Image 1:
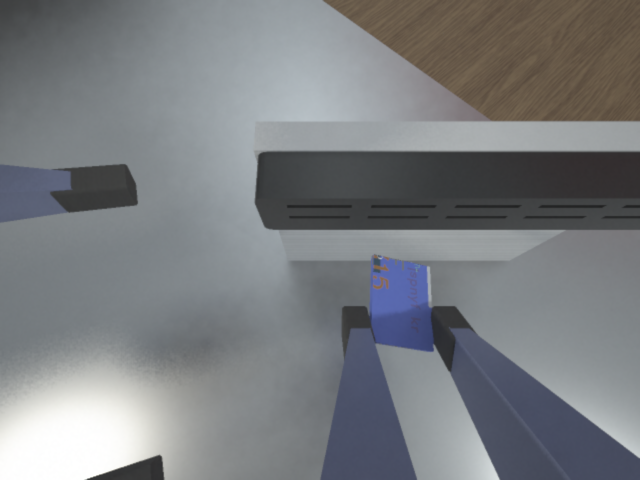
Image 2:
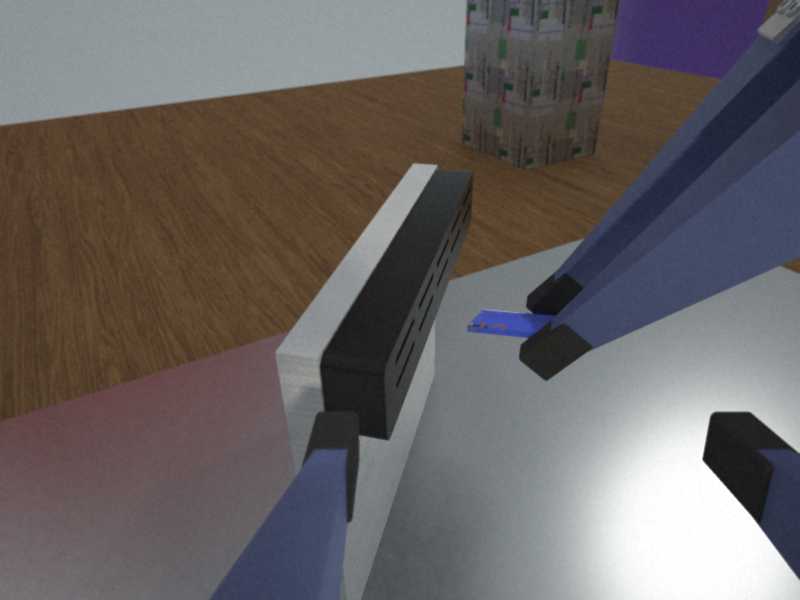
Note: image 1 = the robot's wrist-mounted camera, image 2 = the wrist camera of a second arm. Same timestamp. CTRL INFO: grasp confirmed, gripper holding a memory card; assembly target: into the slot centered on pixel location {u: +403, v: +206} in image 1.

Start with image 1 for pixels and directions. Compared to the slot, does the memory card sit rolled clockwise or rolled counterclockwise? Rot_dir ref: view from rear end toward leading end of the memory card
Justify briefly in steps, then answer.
Across its leading end, its midline runs from (372, 254) to (428, 267)
Matched to the slot, that would run from (369, 258) to (432, 264)
So it's rolled about 17° clockwise
Final answer: clockwise

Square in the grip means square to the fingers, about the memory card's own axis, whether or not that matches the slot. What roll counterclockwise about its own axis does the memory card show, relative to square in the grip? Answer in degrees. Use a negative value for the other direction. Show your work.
Across its leading end, its midline runs from (372, 254) to (428, 267)
Square in the fingers, that would run from (369, 258) to (432, 264)
So it's rolled about 18° clockwise
Final answer: -18

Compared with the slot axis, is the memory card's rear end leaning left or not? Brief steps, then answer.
Leading end at (401, 261)
30 mm back along its center line: (401, 341)
If it were straight, that would be at (408, 342)
The difference has a component of 6.1 px left
At about 2.94 px/mm, that's 6.1 / 2.94 = 2.1 mm
Its rear end leans asin(2.1 / 30) = 4° that way, so its leading end points right
Final answer: yes

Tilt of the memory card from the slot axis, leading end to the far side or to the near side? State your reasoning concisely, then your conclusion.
If it were straight, the memory card would be seen about 74° from end-on
It's seen about 67° from end-on
Its rear end leans 74 - 67 = 7° to the near side, so its leading end points to the far side
Final answer: far side

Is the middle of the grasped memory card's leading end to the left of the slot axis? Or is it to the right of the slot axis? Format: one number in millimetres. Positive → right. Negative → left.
-2.8

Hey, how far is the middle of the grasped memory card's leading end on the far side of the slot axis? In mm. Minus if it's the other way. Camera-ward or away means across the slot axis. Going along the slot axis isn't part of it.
9.6
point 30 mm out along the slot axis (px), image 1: (411, 285)
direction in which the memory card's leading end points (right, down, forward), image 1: [0.10, -0.90, 0.43]
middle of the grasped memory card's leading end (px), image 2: (475, 319)
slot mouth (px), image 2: (426, 290)
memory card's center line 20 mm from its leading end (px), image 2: (530, 325)
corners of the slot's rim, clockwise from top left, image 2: (433, 271), (433, 277), (419, 311), (419, 305)
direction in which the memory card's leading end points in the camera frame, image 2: [-0.93, -0.08, 0.36]
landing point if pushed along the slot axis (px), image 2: (426, 313)
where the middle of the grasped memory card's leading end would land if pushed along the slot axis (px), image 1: (397, 217)
